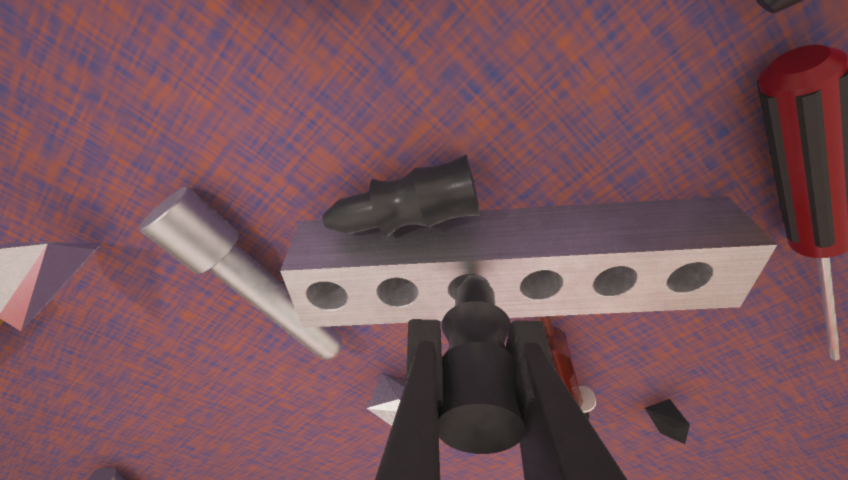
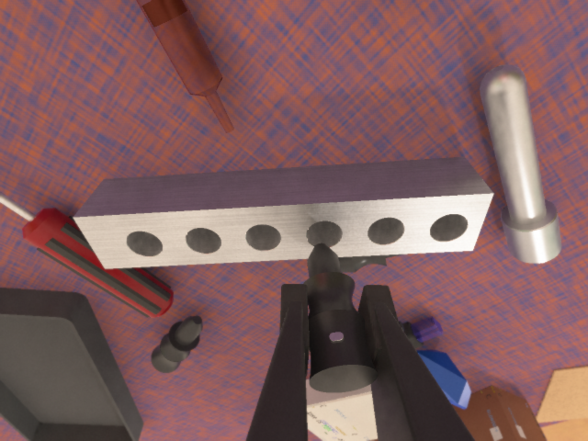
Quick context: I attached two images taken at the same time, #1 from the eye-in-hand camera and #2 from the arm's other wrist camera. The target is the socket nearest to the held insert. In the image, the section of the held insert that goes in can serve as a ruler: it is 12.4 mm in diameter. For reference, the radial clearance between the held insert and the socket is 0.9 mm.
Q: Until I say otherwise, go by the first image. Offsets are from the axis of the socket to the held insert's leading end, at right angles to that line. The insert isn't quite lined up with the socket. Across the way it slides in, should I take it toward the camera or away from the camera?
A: away

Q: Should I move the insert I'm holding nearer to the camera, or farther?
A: I should move it farther.

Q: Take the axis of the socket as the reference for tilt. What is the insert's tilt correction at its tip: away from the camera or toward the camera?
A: The tip needs 5° toward the camera.

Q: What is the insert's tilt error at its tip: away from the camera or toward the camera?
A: The tip is off by 5° away from the camera.

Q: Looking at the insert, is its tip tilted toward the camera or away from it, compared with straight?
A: away

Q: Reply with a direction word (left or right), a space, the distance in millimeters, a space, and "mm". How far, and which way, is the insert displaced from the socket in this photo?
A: right 2 mm

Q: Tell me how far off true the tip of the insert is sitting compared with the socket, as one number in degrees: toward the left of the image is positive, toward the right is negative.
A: -3°
